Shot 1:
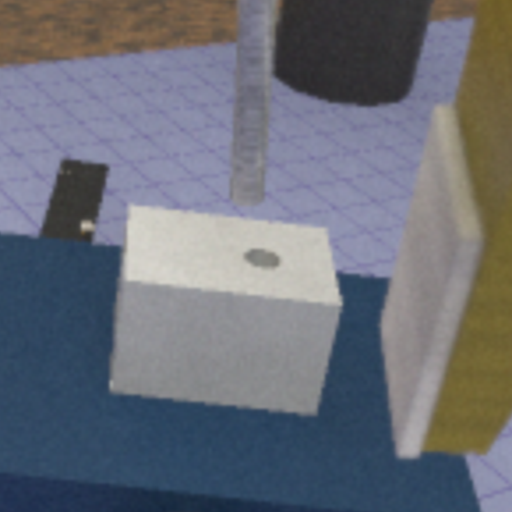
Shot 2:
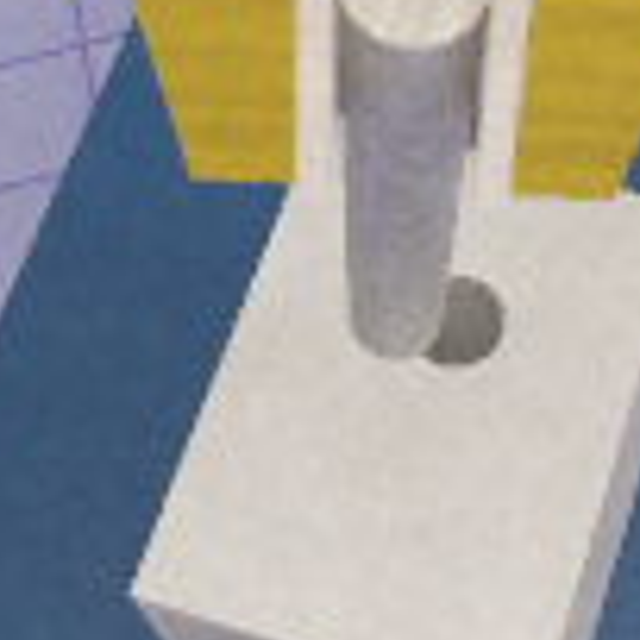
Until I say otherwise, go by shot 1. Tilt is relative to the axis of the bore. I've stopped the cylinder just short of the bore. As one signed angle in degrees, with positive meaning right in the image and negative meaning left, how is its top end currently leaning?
-6°

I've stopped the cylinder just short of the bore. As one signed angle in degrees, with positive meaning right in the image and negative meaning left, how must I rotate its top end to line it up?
6°

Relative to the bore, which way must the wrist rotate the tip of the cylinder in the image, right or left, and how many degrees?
Left, 6 degrees

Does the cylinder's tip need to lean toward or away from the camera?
It needs to lean toward the camera.

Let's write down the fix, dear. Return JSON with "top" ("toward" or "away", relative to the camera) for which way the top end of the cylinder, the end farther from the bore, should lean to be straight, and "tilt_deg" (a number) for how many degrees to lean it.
{"top": "away", "tilt_deg": 10}

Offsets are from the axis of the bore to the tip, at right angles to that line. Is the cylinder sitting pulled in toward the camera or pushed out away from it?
Pushed out away from the camera, 1.6 mm.

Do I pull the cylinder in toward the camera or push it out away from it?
Pull it in toward the camera, 1.6 mm.

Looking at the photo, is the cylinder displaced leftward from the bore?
Yes

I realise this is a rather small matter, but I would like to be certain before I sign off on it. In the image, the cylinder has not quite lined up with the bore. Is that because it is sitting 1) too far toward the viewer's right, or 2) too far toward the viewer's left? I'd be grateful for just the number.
2

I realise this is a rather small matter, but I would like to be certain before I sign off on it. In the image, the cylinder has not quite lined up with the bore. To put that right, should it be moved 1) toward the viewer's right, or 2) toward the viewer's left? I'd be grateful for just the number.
1
